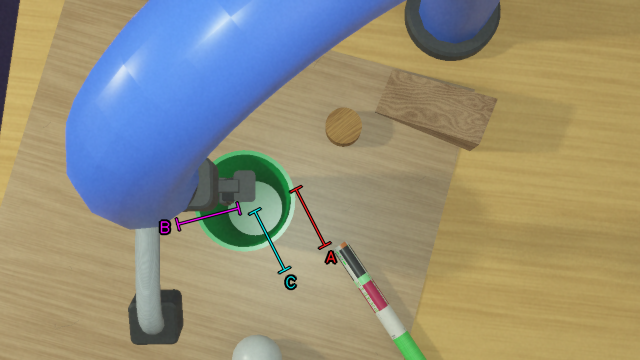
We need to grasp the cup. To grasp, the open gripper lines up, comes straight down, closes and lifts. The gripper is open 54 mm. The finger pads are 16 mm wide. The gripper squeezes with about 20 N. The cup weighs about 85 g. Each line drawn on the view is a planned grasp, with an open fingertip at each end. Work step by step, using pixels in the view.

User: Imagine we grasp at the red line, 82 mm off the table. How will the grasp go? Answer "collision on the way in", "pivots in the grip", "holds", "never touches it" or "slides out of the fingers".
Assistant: Open fingertips: (295, 189) and (324, 245)
Way in: a finger hits the cup at (292, 186).
Answer: collision on the way in
